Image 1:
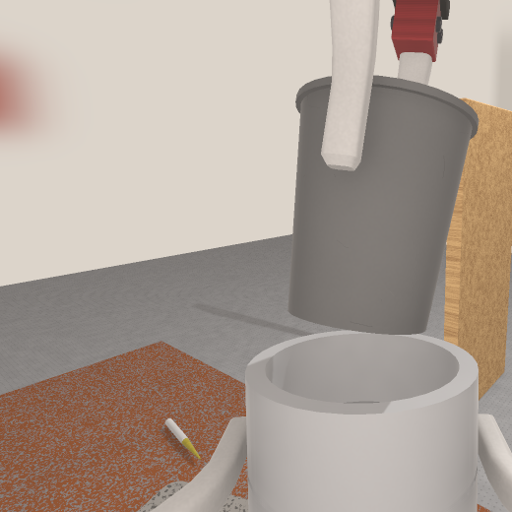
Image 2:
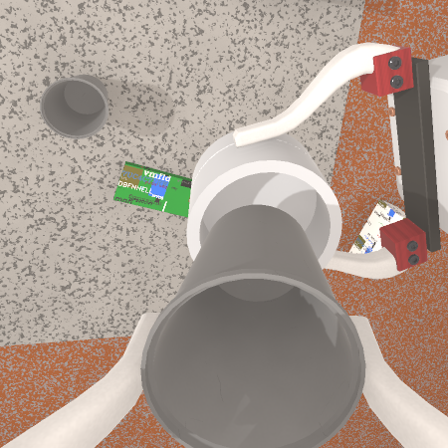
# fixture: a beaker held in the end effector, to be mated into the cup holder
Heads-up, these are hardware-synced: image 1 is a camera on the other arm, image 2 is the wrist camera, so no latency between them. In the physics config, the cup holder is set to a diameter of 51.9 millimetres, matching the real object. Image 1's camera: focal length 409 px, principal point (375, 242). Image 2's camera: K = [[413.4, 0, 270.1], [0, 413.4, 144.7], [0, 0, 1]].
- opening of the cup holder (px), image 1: (362, 360)
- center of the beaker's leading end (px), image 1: (357, 318)
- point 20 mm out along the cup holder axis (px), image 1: (362, 287)
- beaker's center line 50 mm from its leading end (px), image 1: (382, 145)
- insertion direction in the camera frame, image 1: [0.00, 1.00, 0.06]
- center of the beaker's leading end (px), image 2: (257, 254)
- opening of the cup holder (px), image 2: (266, 232)
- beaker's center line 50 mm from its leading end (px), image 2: (254, 348)
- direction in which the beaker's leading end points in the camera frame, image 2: [-0.02, -0.22, 0.98]
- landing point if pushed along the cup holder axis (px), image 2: (254, 239)
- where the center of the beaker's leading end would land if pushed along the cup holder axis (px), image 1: (357, 354)
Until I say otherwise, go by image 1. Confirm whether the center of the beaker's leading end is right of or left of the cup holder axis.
left
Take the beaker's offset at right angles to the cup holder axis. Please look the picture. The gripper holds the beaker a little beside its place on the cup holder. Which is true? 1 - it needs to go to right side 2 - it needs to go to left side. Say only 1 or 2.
1
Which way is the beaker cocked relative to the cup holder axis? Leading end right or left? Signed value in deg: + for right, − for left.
-8.7
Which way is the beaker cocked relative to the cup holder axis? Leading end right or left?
left
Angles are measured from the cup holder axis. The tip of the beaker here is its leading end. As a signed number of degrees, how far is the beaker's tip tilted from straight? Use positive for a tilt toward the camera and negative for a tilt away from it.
+4.9°
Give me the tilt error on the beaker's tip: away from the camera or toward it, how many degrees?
Toward the camera, 4.9°
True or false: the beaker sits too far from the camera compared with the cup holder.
True
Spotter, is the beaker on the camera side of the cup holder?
No
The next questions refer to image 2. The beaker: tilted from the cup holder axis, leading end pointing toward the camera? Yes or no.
no
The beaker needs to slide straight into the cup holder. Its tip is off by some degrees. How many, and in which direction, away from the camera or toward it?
8.5 degrees, away from the camera.
